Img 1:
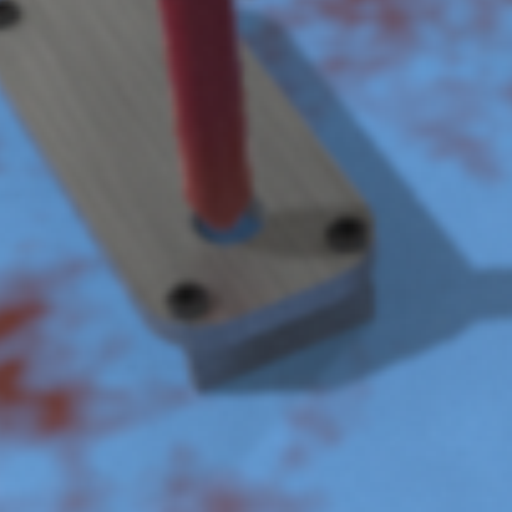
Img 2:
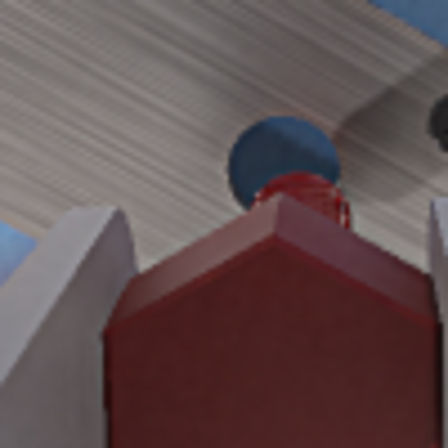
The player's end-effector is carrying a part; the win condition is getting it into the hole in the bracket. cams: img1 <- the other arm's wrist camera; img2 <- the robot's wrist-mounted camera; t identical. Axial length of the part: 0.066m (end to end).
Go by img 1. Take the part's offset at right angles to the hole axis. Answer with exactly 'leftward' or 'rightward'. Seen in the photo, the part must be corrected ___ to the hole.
rightward

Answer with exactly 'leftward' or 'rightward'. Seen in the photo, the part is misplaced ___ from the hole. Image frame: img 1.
leftward

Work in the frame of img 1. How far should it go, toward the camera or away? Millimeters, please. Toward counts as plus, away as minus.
-4 mm

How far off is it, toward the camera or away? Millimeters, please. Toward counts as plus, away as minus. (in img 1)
+4 mm
